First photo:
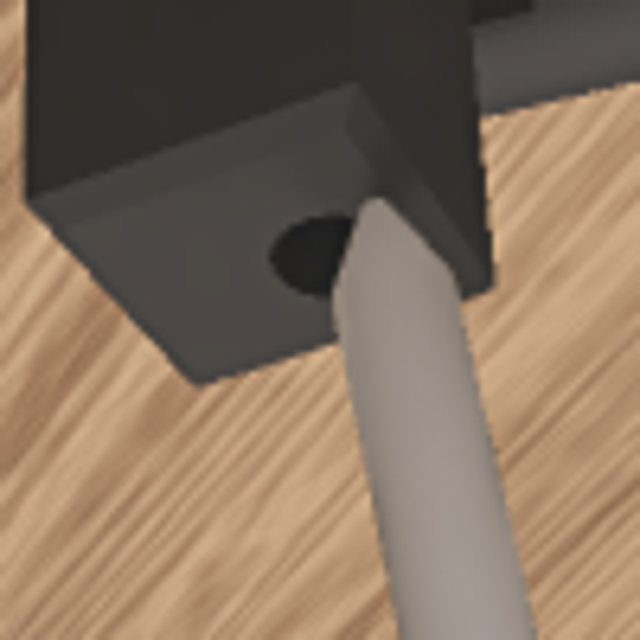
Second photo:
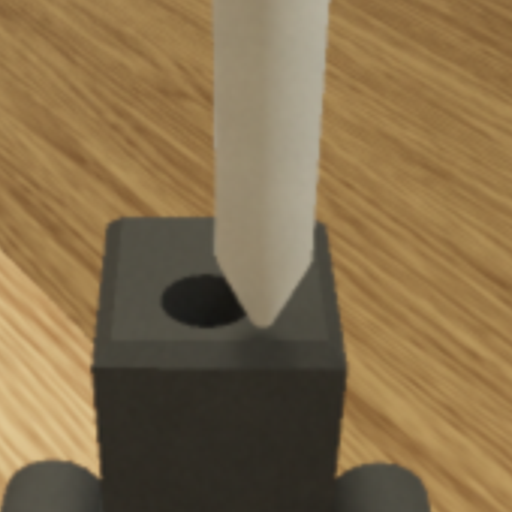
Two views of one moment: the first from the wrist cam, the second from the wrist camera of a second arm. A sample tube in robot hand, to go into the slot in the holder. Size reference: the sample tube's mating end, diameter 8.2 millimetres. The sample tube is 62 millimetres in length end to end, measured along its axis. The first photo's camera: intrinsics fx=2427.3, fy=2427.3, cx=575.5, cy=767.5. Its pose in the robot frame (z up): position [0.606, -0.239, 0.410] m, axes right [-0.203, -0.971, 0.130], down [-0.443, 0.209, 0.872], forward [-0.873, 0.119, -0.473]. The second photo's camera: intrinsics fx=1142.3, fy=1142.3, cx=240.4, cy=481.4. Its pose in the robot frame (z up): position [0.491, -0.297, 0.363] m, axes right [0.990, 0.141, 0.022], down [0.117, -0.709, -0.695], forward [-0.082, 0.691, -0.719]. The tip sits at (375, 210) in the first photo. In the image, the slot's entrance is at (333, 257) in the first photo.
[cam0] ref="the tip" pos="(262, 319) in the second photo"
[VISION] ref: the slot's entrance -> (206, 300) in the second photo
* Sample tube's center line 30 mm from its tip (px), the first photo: (455, 576)
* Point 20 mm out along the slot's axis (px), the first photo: (347, 495)
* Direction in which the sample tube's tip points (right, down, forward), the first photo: [-0.20, -0.86, 0.47]
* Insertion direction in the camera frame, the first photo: [-0.09, -0.88, 0.46]
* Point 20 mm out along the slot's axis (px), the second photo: (207, 100)
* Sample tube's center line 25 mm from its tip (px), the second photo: (269, 65)
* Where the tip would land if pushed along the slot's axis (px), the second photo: (261, 335)
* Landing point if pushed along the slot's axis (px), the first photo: (374, 189)
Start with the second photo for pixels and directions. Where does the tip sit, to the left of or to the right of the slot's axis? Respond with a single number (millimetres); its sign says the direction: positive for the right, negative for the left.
5.2
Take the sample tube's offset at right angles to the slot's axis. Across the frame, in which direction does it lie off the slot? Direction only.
right
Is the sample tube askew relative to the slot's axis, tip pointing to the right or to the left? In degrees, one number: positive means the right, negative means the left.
0.9
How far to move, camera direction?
5.4 mm away from the camera.
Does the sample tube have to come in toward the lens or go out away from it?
out
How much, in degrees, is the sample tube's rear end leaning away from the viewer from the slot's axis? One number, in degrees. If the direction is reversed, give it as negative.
-6.4
